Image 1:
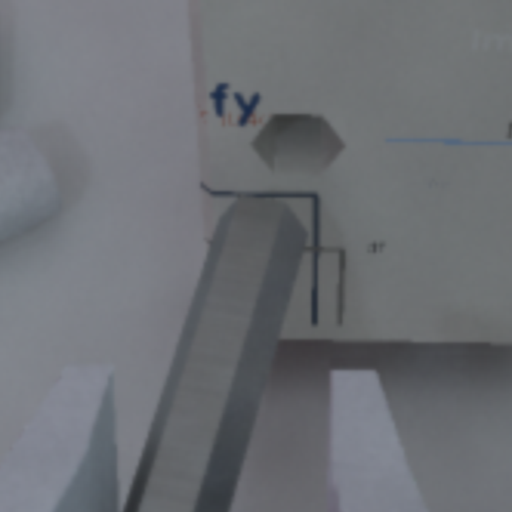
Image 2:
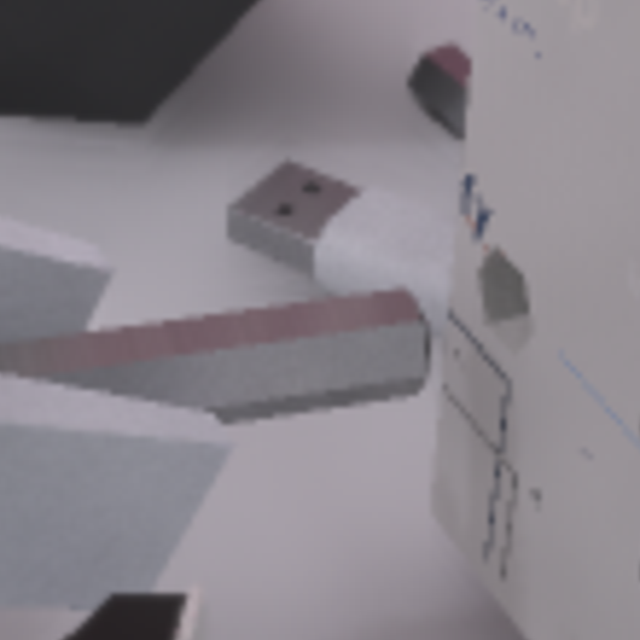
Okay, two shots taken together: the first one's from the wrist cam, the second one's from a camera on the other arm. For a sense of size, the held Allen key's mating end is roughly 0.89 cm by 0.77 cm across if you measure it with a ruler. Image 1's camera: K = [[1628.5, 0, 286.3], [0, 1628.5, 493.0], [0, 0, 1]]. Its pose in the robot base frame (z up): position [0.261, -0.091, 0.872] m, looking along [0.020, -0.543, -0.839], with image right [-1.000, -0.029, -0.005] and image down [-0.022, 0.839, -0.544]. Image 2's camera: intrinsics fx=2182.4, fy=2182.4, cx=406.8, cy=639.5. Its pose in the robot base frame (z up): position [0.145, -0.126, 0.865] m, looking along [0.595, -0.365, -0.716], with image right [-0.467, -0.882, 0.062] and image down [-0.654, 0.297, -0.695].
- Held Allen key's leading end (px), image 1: (264, 221)
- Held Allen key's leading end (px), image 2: (417, 341)
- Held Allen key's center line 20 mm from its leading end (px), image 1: (215, 384)
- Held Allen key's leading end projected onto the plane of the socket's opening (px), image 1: (267, 176)
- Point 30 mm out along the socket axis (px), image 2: (161, 397)
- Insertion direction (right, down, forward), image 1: [0.03, -0.84, 0.54]
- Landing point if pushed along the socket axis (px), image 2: (482, 323)
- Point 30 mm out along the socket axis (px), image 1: (289, 395)
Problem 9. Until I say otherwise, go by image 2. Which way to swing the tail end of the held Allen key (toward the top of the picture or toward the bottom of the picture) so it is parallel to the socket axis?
Down
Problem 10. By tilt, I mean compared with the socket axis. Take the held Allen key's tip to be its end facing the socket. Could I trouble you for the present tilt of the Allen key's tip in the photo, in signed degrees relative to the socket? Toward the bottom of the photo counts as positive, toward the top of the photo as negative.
+7°
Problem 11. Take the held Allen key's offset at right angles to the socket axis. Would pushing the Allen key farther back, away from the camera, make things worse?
Yes
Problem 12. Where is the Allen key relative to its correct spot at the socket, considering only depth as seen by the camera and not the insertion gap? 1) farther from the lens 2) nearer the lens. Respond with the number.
1
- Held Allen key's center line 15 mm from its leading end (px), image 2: (239, 367)
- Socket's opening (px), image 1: (297, 145)
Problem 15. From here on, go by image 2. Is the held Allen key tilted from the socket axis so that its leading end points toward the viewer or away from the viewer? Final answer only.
Toward
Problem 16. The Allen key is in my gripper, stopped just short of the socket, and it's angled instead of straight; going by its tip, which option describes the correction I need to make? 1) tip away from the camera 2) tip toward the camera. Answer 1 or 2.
1
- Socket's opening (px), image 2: (505, 301)
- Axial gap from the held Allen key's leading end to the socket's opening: 6 mm
